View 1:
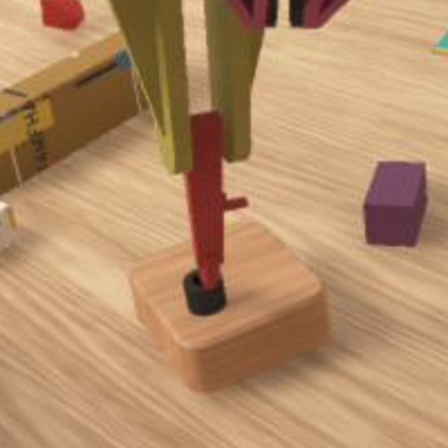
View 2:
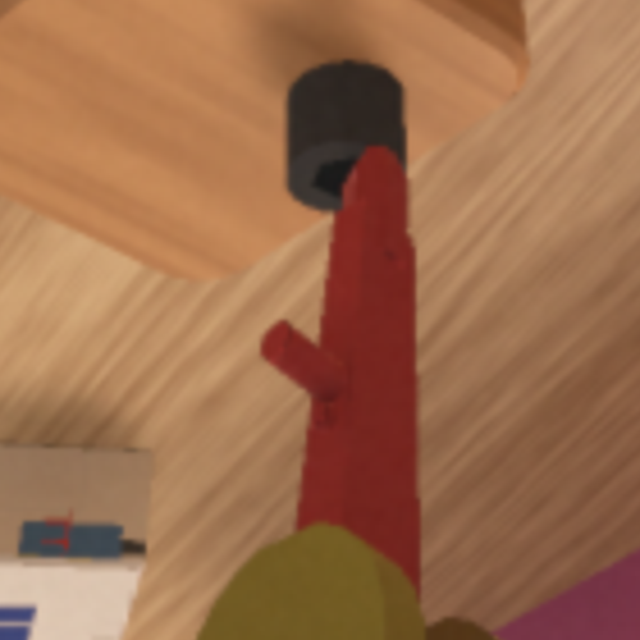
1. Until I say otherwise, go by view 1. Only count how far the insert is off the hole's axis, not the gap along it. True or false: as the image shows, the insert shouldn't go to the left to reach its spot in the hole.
False
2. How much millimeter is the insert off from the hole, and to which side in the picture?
1.5 mm to the right
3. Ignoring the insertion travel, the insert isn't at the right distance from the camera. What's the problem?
It's too close to the camera.
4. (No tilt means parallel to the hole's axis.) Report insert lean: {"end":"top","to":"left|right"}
{"end":"top","to":"right"}
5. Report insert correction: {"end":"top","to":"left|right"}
{"end":"top","to":"left"}
